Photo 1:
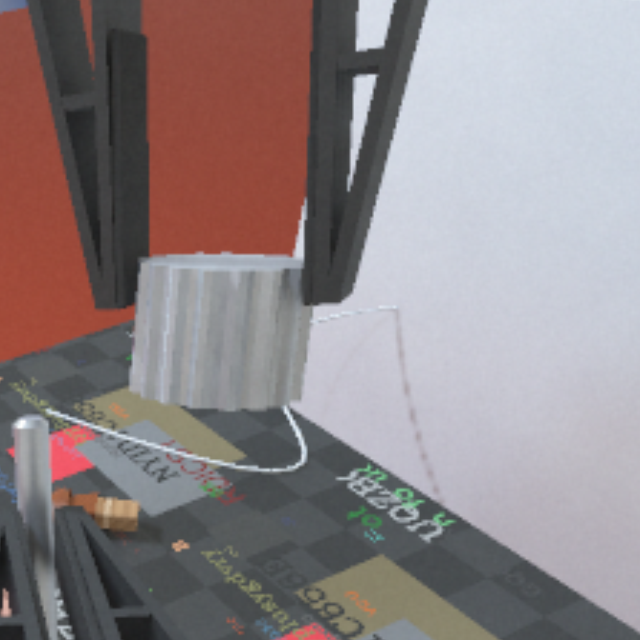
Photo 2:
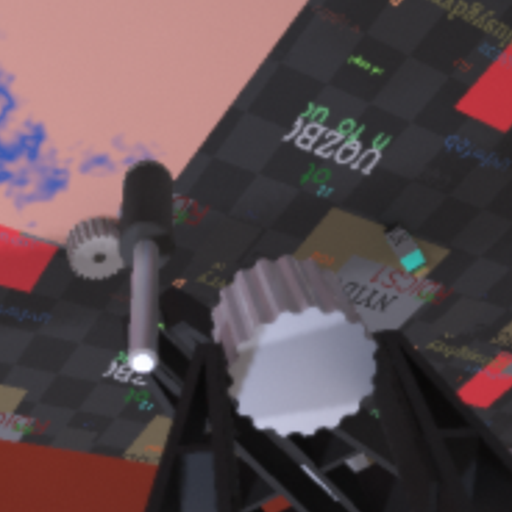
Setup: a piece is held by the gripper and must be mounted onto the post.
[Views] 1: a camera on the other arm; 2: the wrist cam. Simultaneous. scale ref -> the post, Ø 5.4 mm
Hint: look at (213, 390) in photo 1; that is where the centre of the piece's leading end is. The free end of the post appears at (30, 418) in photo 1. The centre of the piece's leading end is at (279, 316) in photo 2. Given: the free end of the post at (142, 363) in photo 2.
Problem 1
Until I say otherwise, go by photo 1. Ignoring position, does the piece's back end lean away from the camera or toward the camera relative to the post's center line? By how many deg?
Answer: Toward, 1 degree

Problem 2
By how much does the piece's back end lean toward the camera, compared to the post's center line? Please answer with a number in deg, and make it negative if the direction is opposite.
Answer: 1

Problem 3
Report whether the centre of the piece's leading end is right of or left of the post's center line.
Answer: Right

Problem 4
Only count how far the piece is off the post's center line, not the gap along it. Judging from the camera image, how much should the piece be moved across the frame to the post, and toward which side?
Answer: 26 mm toward the left

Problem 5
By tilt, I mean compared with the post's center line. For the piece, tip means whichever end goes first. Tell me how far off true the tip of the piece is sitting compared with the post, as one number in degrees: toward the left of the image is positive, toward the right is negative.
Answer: 5°

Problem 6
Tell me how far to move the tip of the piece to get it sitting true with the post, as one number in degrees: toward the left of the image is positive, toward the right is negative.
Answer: -5°
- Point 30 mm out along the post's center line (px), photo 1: (20, 214)
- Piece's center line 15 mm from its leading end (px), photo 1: (224, 285)
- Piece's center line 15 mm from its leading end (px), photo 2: (298, 362)
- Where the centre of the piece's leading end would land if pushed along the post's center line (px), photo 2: (278, 308)
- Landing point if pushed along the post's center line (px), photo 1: (213, 410)
